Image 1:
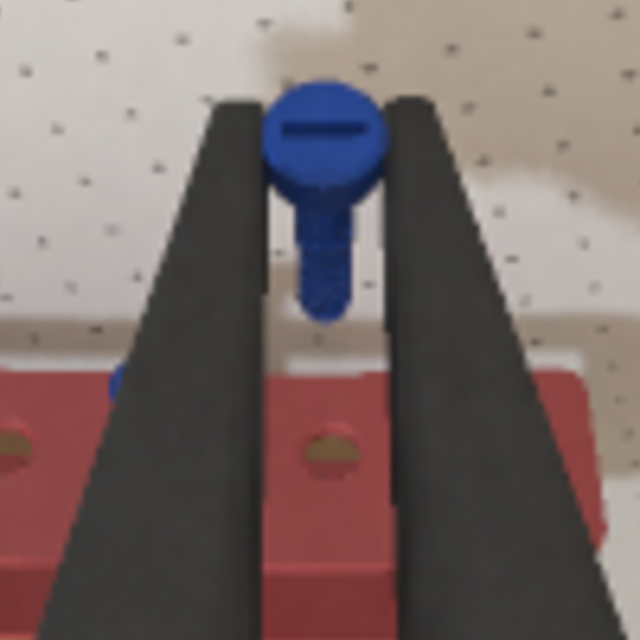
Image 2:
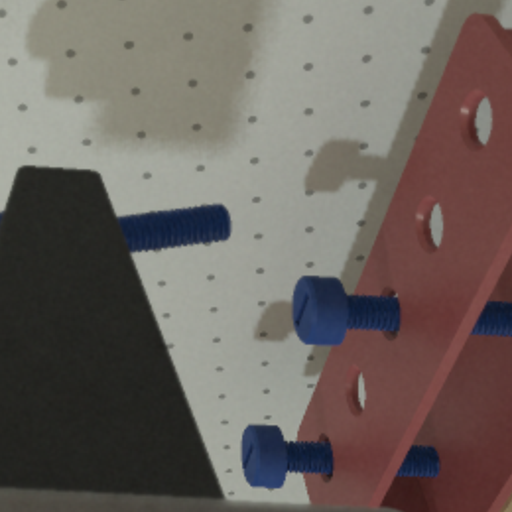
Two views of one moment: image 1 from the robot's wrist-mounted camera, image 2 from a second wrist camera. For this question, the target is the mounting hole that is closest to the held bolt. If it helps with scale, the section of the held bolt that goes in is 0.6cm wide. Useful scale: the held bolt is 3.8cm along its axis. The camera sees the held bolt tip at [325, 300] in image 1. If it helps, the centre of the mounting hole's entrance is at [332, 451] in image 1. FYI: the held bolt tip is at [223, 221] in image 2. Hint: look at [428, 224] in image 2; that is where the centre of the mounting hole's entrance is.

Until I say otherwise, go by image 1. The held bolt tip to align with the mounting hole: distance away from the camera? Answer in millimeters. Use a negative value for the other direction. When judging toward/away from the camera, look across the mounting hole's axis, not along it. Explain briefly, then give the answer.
Image 1: tip at [325, 300], mounting hole at [332, 451]
Image 2: tip at [223, 221], mounting hole at [428, 224]
Let g be the gap along the axis, d the offset away from image 1's camera, and s the offset to the right in image 1
s ≈ -0.7 mm
In image 1 it looks 17.0 mm out along the axis: 0.54 g + 0.84 d = 17.0
In image 2 it looks 29.9 mm out along the axis: 0.9 g + 0.32 d - 0.31 s = 29.9
Solving: g = 33.4 mm, d = -1.2 mm
So: +1.2
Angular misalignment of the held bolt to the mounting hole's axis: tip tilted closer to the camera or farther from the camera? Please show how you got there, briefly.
If it were straight, the held bolt would be seen about 38° from end-on
It's seen about 24° from end-on
Its tail end leans 38 - 24 = 14° closer to the camera, so its tip points farther from the camera
So: farther
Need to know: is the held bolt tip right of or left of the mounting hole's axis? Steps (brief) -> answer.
Tip at [325, 300], mounting hole at [332, 451]
Gap along the axis ≈ 33.4 mm
Pushed straight in, it lands at [326, 458]
Its miss has a component of 5.4 px left
Scale that way ≈ 7.83 px/mm
Offset = 5.4 / 7.83 = 0.7 mm
So: left
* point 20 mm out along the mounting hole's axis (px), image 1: [331, 361]
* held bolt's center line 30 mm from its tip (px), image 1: [324, 169]
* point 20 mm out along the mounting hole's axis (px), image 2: [306, 218]
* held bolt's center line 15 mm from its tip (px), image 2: [133, 233]
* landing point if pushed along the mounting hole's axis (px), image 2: [429, 232]
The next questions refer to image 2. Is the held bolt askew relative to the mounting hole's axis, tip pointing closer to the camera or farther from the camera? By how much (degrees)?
farther, 10 degrees
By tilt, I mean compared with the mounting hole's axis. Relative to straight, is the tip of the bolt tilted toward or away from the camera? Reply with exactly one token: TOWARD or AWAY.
AWAY
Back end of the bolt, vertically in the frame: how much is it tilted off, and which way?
9°, down
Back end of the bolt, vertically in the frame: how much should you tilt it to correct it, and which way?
9°, up
